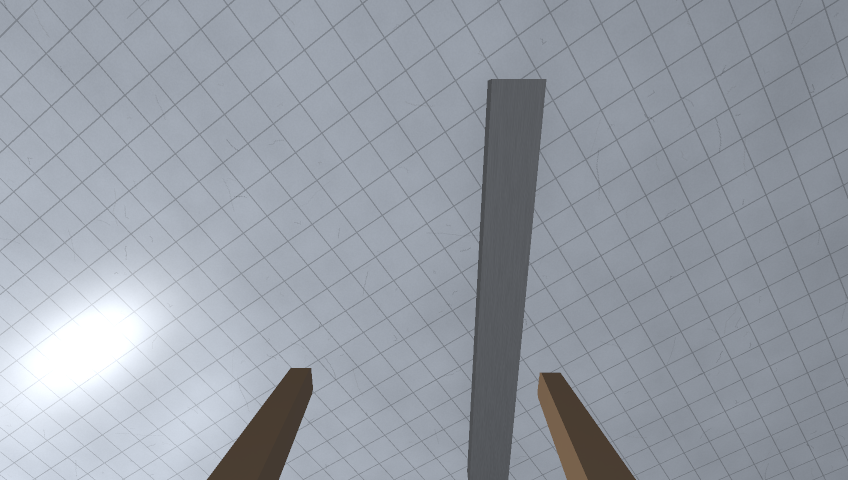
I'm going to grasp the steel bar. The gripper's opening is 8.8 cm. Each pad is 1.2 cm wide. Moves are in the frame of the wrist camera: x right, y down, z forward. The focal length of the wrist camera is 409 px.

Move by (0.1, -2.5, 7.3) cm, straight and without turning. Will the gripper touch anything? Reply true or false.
true

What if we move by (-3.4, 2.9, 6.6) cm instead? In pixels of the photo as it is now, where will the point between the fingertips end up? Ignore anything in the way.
(363, 392)
